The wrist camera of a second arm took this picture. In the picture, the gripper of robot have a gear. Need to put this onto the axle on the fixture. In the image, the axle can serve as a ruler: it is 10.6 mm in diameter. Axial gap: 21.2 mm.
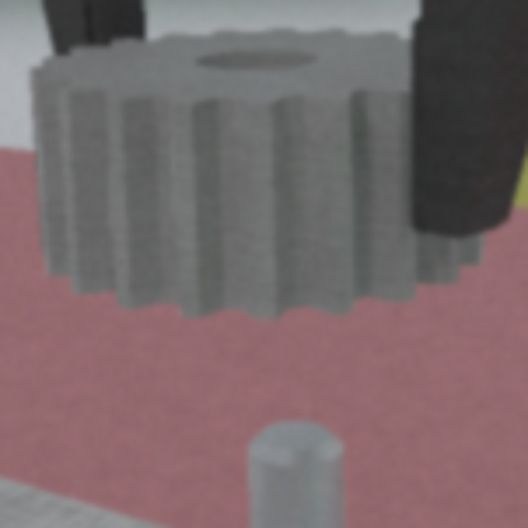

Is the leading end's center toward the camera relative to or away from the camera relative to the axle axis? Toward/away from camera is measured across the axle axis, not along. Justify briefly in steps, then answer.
Leading end at (261, 243), axle at (295, 434)
Gap along the axis ≈ 21.2 mm
Pushed straight on, it lands at (265, 422)
Its miss has a component of 12.4 px away from the camera
Scale that way ≈ 3.53 px/mm
Offset = 12.4 / 3.53 = 3.5 mm
=> away

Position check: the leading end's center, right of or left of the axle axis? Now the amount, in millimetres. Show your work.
Leading end at (261, 243), axle at (295, 434)
Gap along the axis ≈ 21.2 mm
Pushed straight on, it lands at (265, 422)
Its miss has a component of 30.1 px left
Scale that way ≈ 8.87 px/mm
Offset = 30.1 / 8.87 = 3.4 mm
=> left, 3.4 mm

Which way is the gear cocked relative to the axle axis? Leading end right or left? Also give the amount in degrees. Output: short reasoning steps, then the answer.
Leading end at (261, 243)
20 mm back along its center line: (257, 64)
If it were straight, that would be at (258, 63)
The difference has a component of 1.1 px left
At about 9.29 px/mm, that's 1.1 / 9.29 = 0.1 mm
Its top leans asin(0.1 / 20) = 0° that way
=> 0 degrees

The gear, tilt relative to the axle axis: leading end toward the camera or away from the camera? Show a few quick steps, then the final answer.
If it were straight, the gear would be seen about 75° from end-on
It's seen about 73° from end-on
Its top leans 75 - 73 = 2° toward the camera, so its leading end points away from the camera
=> away
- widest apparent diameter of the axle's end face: 70 px
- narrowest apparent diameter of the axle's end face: 28 px
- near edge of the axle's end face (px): (296, 449)
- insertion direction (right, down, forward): [0.02, 0.98, 0.20]
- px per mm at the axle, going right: 9.0
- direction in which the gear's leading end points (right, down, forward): [0.03, 0.97, 0.24]
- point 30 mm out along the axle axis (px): (291, 171)
